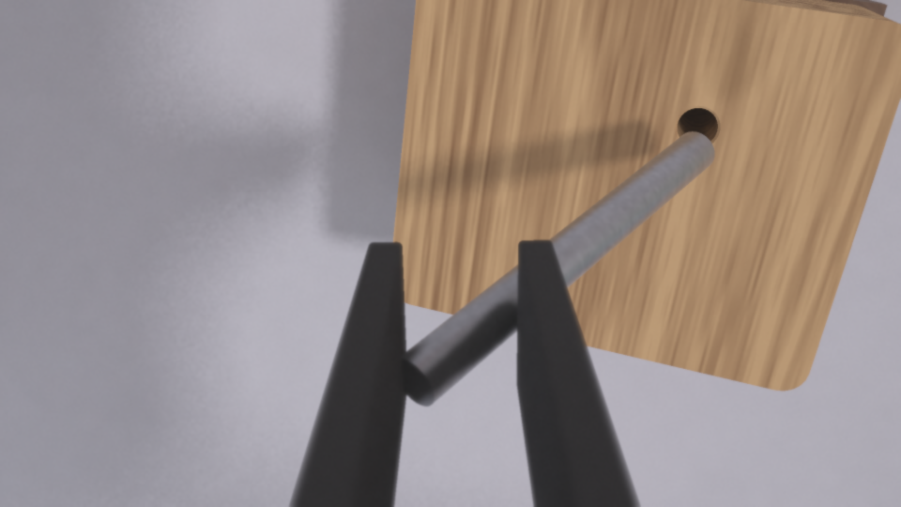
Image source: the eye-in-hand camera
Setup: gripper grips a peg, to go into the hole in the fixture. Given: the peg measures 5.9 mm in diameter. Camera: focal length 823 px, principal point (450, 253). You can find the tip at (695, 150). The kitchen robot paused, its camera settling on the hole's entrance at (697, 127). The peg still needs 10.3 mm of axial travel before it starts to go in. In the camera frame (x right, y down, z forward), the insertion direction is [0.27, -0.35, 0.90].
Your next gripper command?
Swing the peg's back end 27 degrees to the right and 14 degrees toward the top of the picture, pivoting on its tip. Move the peg 1.1 mm toward the top of the picture. Then slide it straight in.
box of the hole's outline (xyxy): [676, 108, 717, 147]
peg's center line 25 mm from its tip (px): (598, 230)
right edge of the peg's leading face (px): (714, 156)
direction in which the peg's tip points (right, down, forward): [0.66, -0.48, 0.58]
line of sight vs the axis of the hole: 12 degrees
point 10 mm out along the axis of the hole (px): (697, 142)
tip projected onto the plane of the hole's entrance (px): (696, 135)
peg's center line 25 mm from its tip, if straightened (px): (694, 201)
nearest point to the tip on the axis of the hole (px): (697, 142)
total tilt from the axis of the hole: 30 degrees
